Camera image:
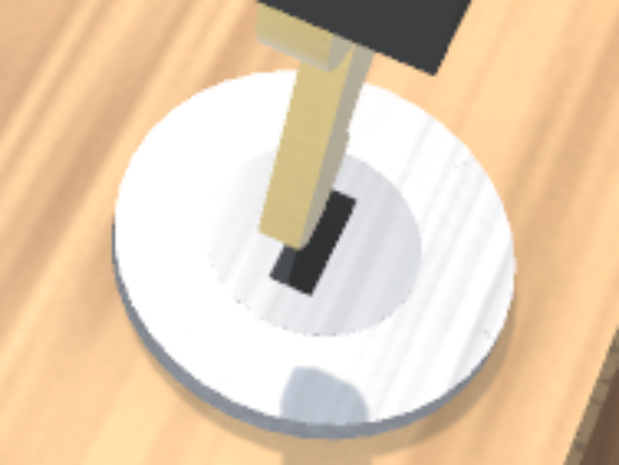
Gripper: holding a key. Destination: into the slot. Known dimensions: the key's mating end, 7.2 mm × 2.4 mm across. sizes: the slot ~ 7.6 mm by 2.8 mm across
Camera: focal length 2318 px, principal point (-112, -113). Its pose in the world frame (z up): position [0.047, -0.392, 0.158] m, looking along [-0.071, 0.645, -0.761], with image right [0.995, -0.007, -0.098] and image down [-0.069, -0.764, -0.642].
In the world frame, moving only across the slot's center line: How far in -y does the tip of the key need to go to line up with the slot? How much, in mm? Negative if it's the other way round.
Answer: -3.8
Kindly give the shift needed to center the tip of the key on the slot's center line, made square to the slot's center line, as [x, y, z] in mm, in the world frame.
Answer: [2.8, 3.8, -0.1]
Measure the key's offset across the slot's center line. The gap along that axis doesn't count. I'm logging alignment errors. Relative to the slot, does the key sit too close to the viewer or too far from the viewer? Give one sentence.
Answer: It sits too close to the viewer.
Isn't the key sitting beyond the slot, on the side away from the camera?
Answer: No
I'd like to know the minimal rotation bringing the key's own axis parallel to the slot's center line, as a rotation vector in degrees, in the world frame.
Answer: [3, -1, 0]
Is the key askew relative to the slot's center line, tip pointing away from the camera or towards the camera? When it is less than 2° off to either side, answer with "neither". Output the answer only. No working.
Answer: Towards
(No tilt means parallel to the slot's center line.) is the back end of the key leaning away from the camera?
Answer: yes
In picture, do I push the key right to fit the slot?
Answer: Yes
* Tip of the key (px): (294, 220)
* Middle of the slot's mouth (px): (313, 238)
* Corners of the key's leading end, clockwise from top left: (282, 197), (321, 215), (307, 243), (267, 225)
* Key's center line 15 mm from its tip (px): (336, 68)
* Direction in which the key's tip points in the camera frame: [-0.01, 0.64, 0.77]
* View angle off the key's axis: 33°
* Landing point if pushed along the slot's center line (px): (274, 294)
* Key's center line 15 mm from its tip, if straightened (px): (333, 79)
